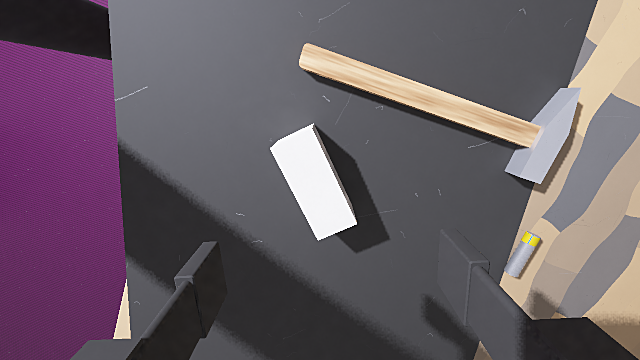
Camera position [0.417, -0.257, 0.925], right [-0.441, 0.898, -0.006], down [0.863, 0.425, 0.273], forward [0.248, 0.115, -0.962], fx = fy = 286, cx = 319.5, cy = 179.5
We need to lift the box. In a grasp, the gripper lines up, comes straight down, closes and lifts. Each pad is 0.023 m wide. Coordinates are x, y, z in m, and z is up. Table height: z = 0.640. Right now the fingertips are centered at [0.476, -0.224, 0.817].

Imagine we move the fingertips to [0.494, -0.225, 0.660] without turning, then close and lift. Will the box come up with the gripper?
Yes.
